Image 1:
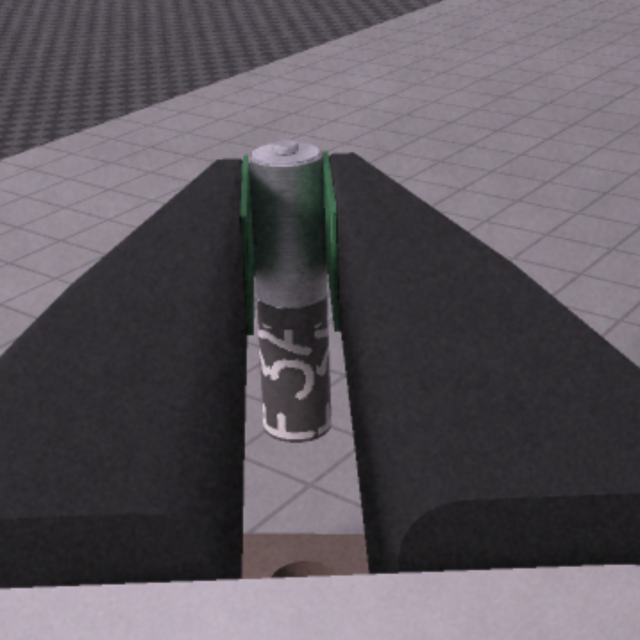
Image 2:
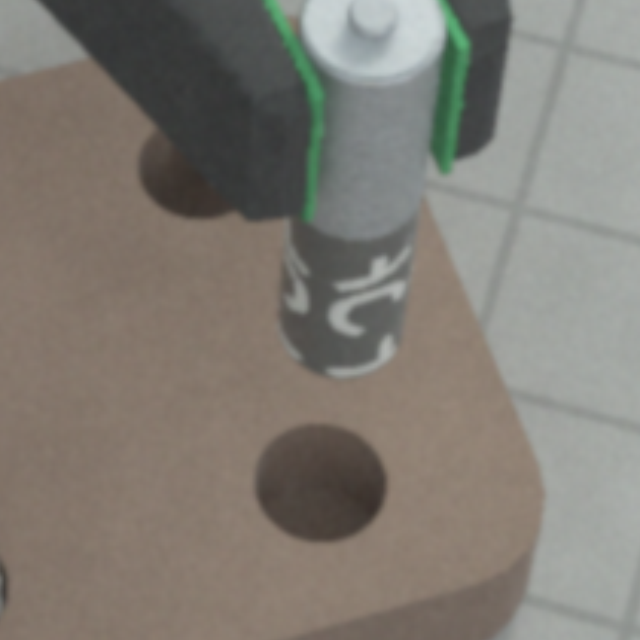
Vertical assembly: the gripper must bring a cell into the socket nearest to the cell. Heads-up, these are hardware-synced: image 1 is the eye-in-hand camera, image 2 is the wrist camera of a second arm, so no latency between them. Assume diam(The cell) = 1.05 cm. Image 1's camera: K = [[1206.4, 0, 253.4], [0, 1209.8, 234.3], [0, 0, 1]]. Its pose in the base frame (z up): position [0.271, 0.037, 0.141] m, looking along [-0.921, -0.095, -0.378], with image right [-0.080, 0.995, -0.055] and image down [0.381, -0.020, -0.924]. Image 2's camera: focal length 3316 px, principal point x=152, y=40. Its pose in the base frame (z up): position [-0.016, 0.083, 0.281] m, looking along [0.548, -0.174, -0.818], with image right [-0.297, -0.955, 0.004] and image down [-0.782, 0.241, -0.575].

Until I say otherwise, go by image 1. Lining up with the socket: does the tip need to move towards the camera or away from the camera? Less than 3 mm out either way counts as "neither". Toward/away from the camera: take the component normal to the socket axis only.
neither

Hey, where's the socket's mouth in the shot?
x=305, y=584

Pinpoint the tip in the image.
x=297, y=426

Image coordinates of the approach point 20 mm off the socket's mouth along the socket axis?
x=300, y=479

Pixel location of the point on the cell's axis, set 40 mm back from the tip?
x=286, y=179

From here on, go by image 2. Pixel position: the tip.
x=340, y=325

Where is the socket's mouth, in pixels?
x=320, y=482

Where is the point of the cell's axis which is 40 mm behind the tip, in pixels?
x=369, y=53

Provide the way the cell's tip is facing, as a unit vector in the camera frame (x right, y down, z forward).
[-0.01, 0.56, 0.83]

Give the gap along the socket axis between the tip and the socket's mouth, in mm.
29.1 mm

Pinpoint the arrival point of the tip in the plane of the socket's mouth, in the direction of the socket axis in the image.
x=323, y=489

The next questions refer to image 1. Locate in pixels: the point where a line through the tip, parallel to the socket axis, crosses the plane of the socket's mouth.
x=304, y=581

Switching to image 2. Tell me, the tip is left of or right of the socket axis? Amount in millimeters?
Right, 0.4 mm
